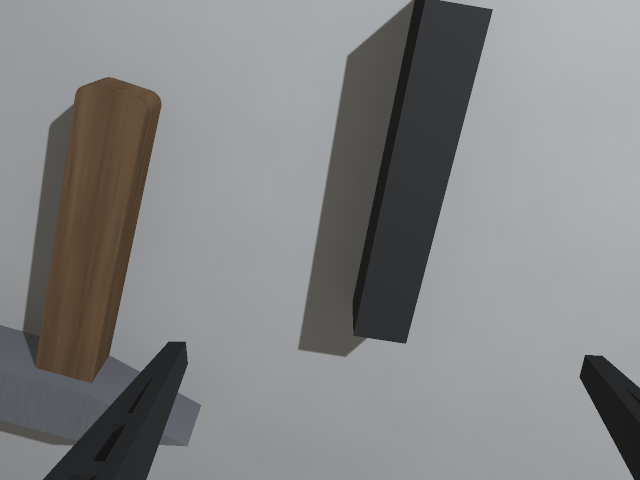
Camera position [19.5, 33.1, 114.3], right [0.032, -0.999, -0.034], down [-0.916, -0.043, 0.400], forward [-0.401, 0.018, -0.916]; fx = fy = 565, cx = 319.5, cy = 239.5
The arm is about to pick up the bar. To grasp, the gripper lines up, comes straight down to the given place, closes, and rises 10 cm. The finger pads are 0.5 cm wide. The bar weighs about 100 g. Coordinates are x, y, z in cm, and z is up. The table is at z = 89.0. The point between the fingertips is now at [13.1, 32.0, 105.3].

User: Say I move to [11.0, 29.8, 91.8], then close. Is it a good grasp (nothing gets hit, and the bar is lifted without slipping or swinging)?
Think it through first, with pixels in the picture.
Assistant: Open fingertips: [321, 210] and [498, 215]
Their height above the table: 2.8 cm
Way in: clear.
The fingers overlap it by 0.3 cm from their tips.
Width at the pads: 2.5 cm
Once gripped, the pads press on it about 5° from head-on.
Weight: about 100 g
Center of mass: [410, 181], 1.0 cm horizontally from the middle of where it's gripped
The pads can hold that.
Answer: Yes

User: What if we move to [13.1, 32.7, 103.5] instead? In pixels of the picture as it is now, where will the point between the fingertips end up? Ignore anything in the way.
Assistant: [347, 308]

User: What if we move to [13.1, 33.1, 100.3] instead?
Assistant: [330, 248]

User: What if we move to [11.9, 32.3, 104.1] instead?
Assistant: [362, 370]

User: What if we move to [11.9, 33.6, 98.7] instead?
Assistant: [313, 262]
